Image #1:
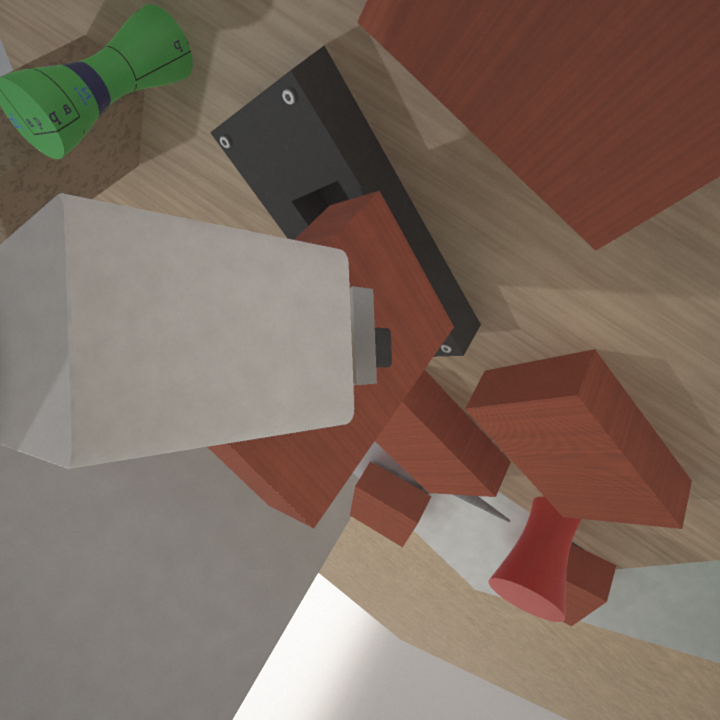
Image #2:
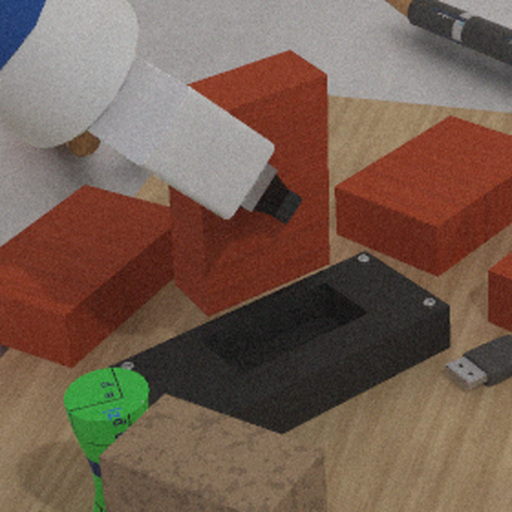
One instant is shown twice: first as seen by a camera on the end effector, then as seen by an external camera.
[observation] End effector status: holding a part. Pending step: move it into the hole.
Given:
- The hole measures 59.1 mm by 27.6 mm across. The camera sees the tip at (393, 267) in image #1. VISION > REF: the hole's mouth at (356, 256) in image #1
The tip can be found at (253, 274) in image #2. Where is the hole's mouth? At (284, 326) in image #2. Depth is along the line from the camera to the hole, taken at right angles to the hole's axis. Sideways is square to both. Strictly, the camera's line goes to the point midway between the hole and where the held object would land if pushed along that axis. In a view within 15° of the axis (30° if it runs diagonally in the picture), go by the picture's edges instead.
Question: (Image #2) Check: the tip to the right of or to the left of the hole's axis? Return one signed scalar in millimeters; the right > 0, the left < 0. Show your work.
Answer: Tip at (253, 274), hole at (284, 326)
Gap along the axis ≈ 9.7 mm
Pushed straight in, it lands at (254, 296)
Its miss has a component of 28.1 px to the left
Scale that way ≈ 2.61 px/mm
Offset = 28.1 / 2.61 = 10.8 mm
Answer: -10.8
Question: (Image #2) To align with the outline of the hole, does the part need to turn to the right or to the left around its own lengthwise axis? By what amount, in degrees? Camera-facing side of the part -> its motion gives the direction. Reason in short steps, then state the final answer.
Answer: Across its tip, its midline runs from (191, 301) to (312, 249)
Matched to the hole, that would run from (192, 302) to (310, 248)
So it's rolled about 2° to the left
Answer: right, 2 degrees
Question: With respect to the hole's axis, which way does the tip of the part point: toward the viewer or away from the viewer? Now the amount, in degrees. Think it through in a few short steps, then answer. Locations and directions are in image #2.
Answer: Tip at (253, 274)
50 mm back along its center line: (248, 165)
If it were straight, that would be at (245, 160)
The difference has a component of 4.2 px toward the viewer
At about 1.28 px/mm, that's 4.2 / 1.28 = 3.3 mm
Its rear end leans asin(3.3 / 50) = 4° that way, so its tip points away from the viewer
Answer: away, 4 degrees
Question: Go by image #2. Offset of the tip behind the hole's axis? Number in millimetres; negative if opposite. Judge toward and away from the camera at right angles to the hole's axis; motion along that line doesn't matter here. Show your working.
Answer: Image #2: tip at (253, 274), hole at (284, 326)
Image #1: tip at (393, 267), hole at (356, 256)
Let g be the gap along the axis, d the offset away from image #2's camera, and s the offset to the right in image #2
s ≈ -10.8 mm
In image #2 it looks 20.2 mm out along the axis: 0.82 g + 0.57 d + 0.01 s = 20.2
In image #1 it looks -5.5 mm out along the axis: 0.78 g - 0.34 d + 0.53 s = -5.5
Solving: g = 9.7 mm, d = 21.6 mm
Answer: 21.6
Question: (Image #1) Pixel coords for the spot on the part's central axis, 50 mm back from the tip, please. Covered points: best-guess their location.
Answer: (308, 369)
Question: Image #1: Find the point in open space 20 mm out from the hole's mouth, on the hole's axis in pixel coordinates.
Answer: (329, 289)
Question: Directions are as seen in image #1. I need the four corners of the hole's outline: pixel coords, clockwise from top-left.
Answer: (291, 201), (338, 180), (419, 309), (370, 315)
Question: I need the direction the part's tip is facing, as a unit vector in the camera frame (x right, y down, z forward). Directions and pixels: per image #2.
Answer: [0.02, 0.90, 0.44]
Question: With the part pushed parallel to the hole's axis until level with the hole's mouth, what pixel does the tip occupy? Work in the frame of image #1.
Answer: (406, 251)
